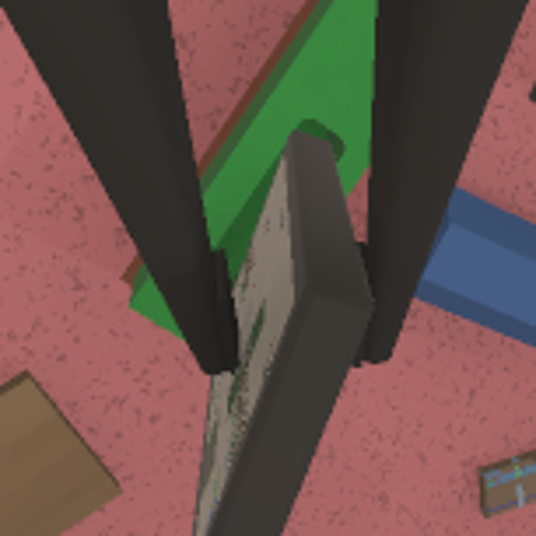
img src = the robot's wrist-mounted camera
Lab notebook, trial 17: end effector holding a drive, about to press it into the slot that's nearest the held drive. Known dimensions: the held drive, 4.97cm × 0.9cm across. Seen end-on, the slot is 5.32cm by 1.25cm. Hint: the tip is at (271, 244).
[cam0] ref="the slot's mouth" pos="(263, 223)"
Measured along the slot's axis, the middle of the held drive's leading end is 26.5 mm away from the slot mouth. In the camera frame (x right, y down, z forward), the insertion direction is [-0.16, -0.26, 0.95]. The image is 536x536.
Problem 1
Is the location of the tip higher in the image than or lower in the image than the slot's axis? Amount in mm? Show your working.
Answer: Tip at (271, 244), slot at (263, 223)
Gap along the axis ≈ 26.5 mm
Pushed straight in, it lands at (262, 223)
Its miss has a component of 0.4 px down in the image
Scale that way ≈ 4.23 px/mm
Offset = 0.4 / 4.23 = 0.1 mm
Answer: 0.1 mm lower

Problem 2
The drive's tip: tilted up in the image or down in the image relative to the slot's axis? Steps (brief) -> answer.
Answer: Tip at (271, 244)
50 mm back along its center line: (272, 330)
If it were straight, that would be at (295, 299)
The difference has a component of 30.6 px down in the image
At about 5.79 px/mm, that's 30.6 / 5.79 = 5.3 mm
Its tail end leans asin(5.3 / 50) = 6° that way, so its tip points up in the image
Answer: Up

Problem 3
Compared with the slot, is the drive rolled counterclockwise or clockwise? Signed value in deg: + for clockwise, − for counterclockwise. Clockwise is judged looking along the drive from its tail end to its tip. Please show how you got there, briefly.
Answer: Across its tip, its midline runs from (257, 239) to (285, 249)
Matched to the slot, that would run from (259, 236) to (284, 252)
So it's rolled about 15° counterclockwise
Answer: -15

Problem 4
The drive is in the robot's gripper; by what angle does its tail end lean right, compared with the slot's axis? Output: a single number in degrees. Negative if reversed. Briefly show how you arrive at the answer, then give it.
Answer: Tip at (271, 244)
50 mm back along its center line: (272, 330)
If it were straight, that would be at (295, 299)
The difference has a component of 22.9 px left
At about 5.97 px/mm, that's 22.9 / 5.97 = 3.8 mm
Its tail end leans asin(3.8 / 50) = 4° that way, so its tip points right
Answer: -4

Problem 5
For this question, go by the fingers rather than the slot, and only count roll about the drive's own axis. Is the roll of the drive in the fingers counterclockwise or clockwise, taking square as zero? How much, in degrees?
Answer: 23° clockwise

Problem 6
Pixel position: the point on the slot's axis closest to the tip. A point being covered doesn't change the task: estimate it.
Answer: (272, 244)
